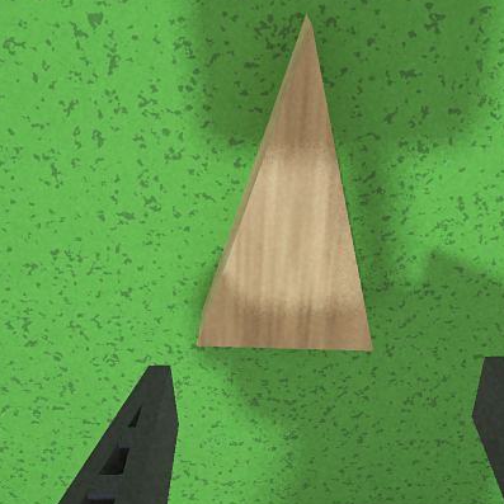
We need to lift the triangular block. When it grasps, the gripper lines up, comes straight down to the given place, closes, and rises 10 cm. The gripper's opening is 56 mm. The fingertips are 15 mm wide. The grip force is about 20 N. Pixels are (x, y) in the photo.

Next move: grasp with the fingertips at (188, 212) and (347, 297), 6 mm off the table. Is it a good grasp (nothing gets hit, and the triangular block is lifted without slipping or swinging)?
No
